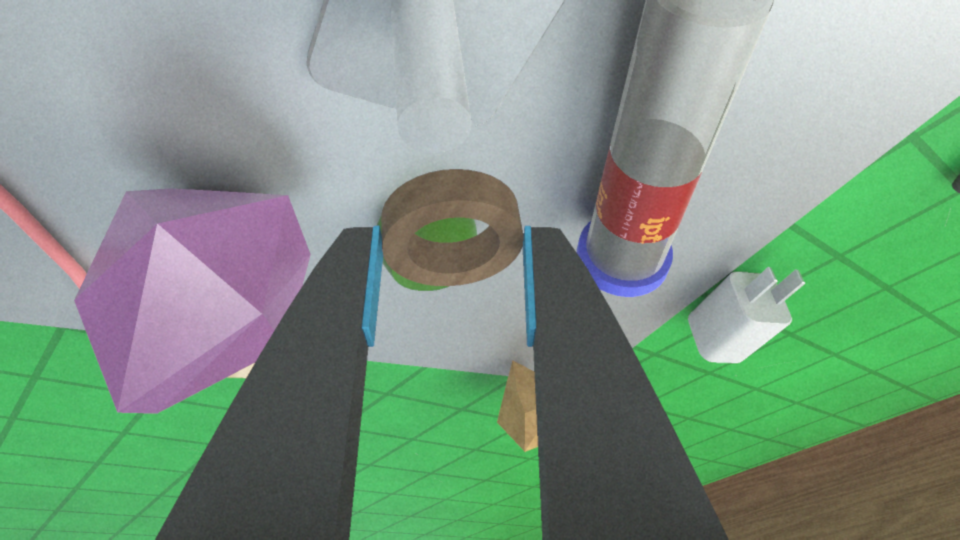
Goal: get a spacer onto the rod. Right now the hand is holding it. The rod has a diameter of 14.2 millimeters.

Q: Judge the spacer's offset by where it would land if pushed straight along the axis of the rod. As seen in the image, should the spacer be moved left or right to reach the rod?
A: Left
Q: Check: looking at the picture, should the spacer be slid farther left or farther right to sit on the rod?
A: Farther left
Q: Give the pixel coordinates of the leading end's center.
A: [450, 215]
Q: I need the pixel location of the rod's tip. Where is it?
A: [434, 126]
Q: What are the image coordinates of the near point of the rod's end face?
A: [431, 97]
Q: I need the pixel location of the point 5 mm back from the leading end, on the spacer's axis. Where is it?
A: [452, 238]
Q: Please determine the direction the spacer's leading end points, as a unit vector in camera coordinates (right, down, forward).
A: [-0.11, -0.82, 0.56]
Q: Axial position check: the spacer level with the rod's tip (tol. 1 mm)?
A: no
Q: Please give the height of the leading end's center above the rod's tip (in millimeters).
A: 21.7 mm
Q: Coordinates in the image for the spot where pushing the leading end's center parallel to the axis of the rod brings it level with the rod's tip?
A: [440, 128]
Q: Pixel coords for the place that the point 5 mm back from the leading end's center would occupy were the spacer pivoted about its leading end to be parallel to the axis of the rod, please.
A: [452, 238]
